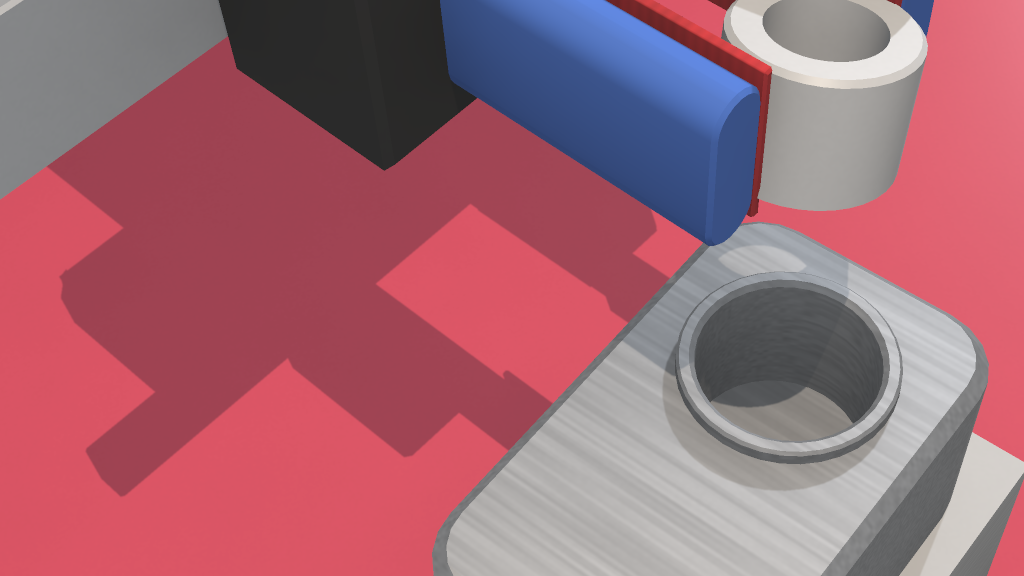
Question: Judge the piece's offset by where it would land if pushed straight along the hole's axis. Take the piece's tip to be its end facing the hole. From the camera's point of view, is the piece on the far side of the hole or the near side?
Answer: The far side
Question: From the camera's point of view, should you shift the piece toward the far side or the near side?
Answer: The near side
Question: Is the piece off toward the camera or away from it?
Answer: away
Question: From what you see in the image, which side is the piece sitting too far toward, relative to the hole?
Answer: The left
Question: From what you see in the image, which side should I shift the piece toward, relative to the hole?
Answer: The right
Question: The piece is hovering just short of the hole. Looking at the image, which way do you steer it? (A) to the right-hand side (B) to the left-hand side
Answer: A
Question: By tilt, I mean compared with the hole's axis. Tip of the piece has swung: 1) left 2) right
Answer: 1
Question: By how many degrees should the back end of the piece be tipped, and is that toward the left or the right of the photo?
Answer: 3°, toward the left.
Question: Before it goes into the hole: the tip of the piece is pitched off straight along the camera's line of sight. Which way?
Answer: Toward the lens
